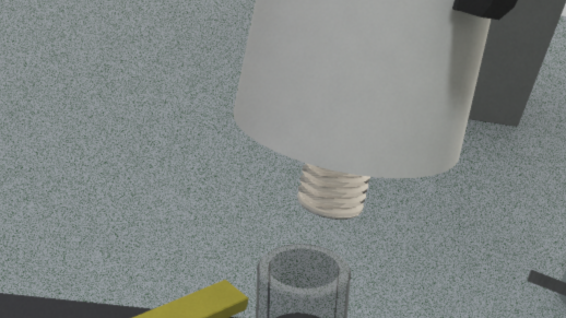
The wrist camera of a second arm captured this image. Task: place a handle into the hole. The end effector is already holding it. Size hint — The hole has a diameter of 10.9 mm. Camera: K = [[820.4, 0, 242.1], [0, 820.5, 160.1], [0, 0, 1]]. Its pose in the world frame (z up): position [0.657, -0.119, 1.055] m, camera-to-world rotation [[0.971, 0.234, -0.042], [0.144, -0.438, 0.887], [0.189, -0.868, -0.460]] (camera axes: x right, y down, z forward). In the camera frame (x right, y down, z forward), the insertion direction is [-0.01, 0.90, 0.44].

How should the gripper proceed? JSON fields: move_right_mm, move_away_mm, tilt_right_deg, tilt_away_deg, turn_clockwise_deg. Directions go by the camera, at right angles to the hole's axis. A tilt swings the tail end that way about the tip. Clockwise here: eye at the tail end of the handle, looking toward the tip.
{"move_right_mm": -3.2, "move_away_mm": 1.2, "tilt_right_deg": -8, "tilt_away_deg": -4, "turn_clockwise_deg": 0}
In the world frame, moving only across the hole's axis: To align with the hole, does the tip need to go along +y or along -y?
+y
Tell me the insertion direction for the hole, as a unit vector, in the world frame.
[0.18, 0.00, -0.98]
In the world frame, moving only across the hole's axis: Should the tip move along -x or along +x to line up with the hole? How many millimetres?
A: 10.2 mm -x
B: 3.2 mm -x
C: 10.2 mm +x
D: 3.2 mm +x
B
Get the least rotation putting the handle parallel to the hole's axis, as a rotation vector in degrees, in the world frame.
[5, -8, 1]
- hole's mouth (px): (303, 267)
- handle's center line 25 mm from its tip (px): (365, 38)
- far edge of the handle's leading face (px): (329, 191)
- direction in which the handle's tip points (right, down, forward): [-0.15, 0.91, 0.38]
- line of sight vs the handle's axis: 66 deg
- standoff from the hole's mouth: 11.9 mm
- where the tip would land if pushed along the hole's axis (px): (324, 273)
